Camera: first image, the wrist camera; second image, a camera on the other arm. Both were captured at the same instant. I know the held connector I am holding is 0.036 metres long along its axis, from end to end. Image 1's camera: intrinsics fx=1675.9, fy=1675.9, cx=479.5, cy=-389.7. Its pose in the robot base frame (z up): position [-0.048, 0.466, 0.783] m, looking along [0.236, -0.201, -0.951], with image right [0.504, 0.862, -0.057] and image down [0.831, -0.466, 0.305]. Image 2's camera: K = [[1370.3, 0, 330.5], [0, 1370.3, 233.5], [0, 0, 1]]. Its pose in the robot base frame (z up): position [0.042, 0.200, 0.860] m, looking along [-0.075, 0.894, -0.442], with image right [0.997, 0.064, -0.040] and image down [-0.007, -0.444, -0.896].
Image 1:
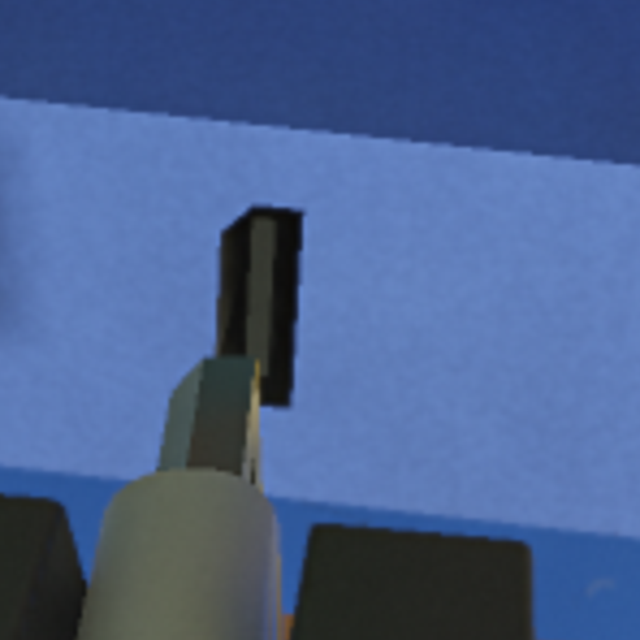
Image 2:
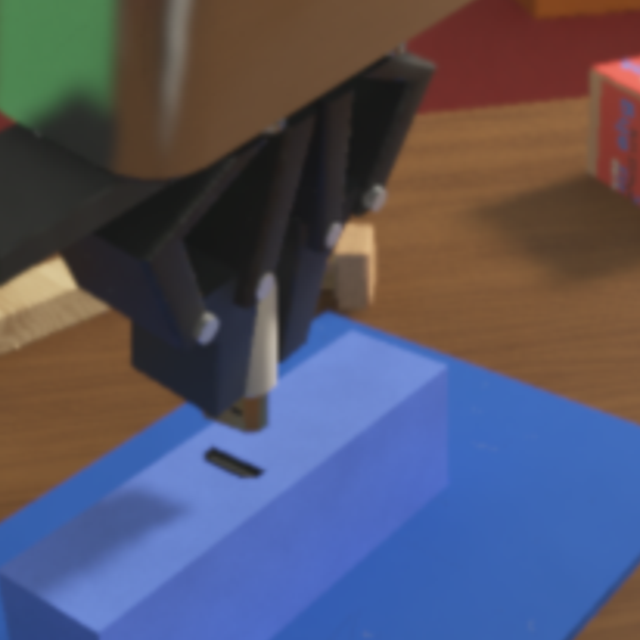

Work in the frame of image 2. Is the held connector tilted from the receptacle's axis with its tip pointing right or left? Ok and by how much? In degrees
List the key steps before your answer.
Tip at (231, 421)
10 mm back along its center line: (230, 374)
If it were straight, that would be at (227, 376)
The difference has a component of 3.4 px right
At about 5.37 px/mm, that's 3.4 / 5.37 = 0.6 mm
Its back end leans asin(0.6 / 10) = 3° that way, so its tip points left
Answer: 3 deg left

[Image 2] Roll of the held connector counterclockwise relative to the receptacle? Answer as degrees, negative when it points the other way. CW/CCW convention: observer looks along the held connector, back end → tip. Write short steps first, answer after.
Across its tip, its midline runs from (202, 410) to (261, 432)
Matched to the receptacle, that would run from (204, 409) to (259, 433)
So it's rolled about 5° counterclockwise
Answer: 5
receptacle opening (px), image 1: (257, 307)
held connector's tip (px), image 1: (219, 461)
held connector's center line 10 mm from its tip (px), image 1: (195, 629)
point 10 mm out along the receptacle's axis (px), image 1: (222, 440)
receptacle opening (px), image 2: (231, 464)
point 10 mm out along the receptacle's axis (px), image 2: (227, 421)
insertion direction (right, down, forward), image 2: [0.04, 0.90, 0.44]
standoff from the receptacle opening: 10.3 mm
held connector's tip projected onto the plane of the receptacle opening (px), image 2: (235, 466)
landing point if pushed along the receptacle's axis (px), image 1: (255, 322)
